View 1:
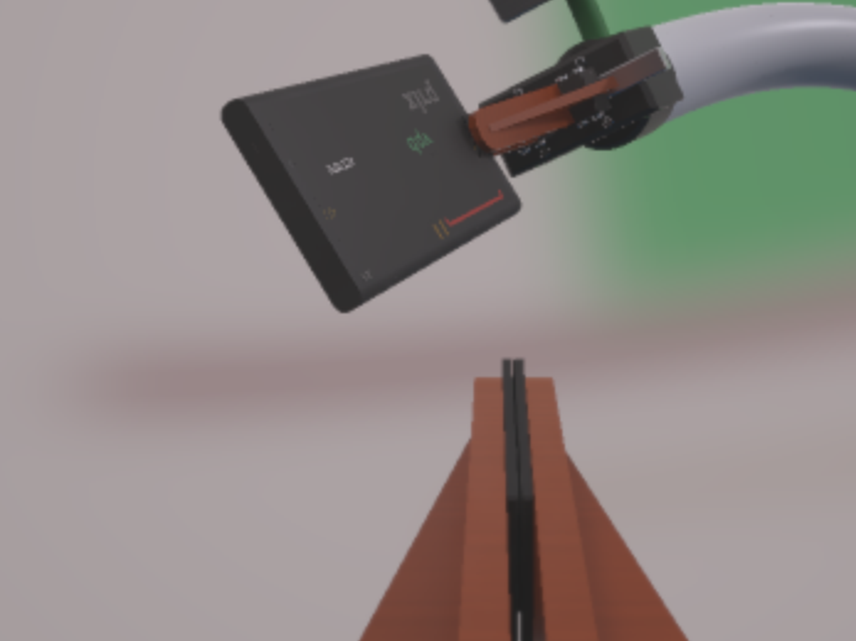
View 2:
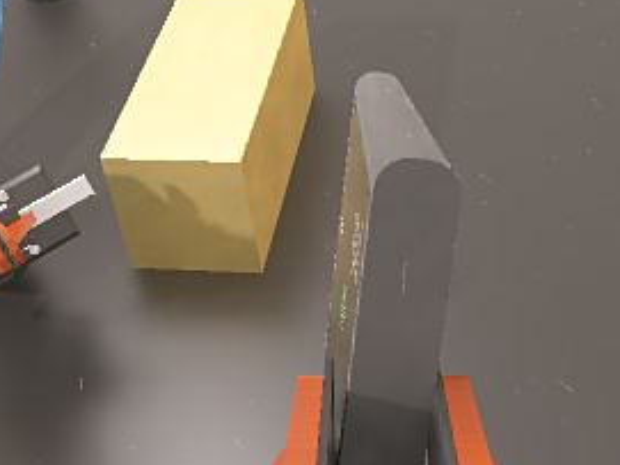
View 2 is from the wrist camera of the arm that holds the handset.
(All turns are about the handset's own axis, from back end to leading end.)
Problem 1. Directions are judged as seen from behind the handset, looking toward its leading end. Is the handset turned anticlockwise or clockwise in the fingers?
Clockwise
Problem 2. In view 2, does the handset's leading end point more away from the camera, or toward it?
Away
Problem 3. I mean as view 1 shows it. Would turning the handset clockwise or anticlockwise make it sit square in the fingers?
Clockwise
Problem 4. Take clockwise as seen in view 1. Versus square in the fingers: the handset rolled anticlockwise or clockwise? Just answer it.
Anticlockwise
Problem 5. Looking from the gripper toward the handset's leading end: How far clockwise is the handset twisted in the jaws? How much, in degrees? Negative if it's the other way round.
7
